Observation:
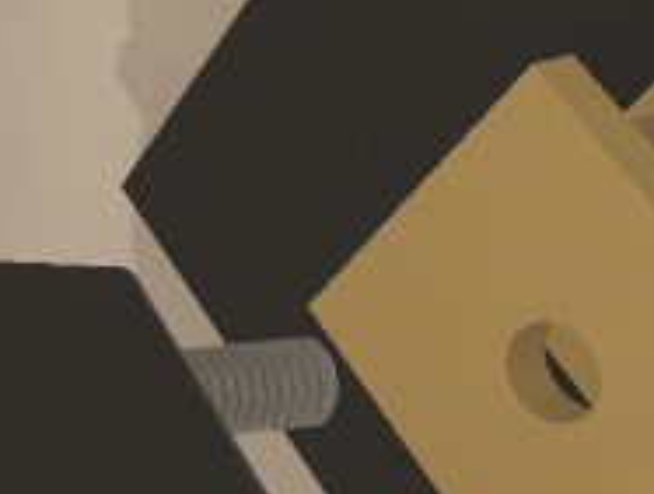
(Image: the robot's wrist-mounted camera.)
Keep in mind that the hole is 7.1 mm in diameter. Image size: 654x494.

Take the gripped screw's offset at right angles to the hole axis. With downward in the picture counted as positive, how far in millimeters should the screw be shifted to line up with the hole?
+4.4 mm
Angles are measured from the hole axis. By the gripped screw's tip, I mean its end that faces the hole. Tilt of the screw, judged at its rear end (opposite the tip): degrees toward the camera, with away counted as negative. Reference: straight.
-8°
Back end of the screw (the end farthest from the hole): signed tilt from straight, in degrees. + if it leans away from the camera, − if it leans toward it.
8°
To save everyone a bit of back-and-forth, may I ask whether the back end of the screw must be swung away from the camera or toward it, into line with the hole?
Toward
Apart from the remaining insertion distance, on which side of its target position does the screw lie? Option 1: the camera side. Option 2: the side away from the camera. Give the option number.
2
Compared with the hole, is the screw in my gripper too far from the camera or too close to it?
It's too far from the camera.
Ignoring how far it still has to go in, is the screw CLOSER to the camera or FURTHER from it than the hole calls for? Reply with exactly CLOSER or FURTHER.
FURTHER
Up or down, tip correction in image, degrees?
Up 11°
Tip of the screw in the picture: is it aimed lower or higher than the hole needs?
lower
